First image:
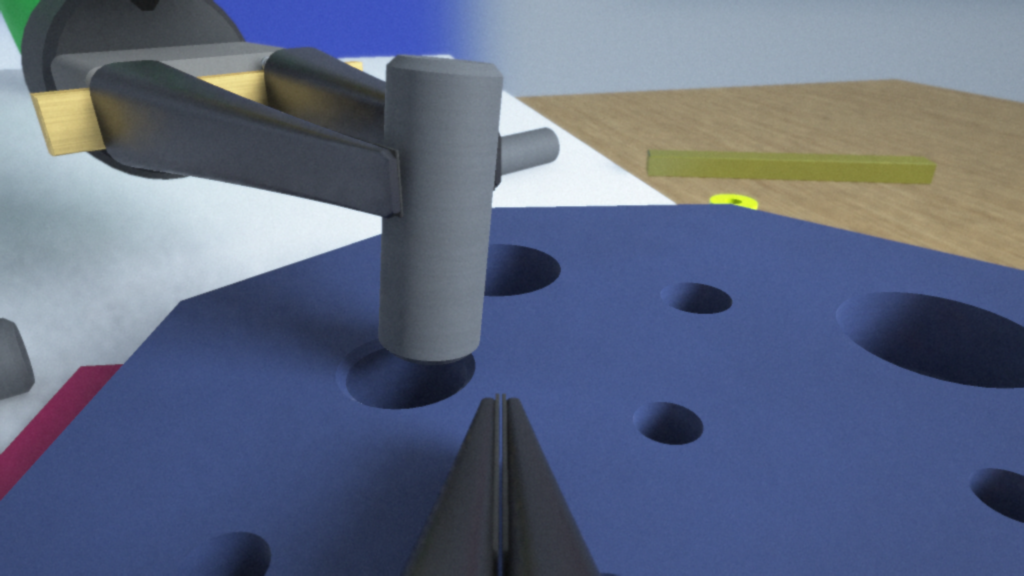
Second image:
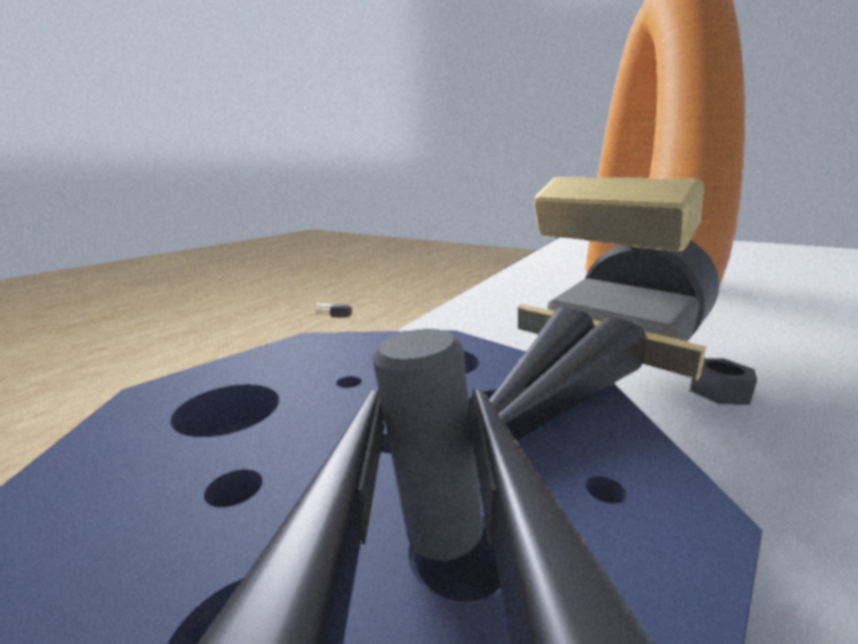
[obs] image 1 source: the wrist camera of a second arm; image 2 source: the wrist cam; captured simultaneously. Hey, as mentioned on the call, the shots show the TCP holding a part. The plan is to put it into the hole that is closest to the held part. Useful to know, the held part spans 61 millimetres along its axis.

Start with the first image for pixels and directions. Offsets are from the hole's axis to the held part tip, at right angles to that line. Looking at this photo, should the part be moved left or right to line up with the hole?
It should be moved left.

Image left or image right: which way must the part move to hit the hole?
Image left

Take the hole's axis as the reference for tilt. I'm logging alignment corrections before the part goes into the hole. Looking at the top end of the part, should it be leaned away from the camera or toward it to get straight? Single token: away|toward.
toward

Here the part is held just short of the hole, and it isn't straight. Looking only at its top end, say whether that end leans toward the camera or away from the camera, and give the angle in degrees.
Away from the camera, 4°

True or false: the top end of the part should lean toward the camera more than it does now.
True

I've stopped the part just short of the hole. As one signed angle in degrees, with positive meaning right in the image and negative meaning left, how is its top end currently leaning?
6°

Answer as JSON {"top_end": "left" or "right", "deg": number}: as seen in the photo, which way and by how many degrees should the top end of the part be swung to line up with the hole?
{"top_end": "left", "deg": 6}
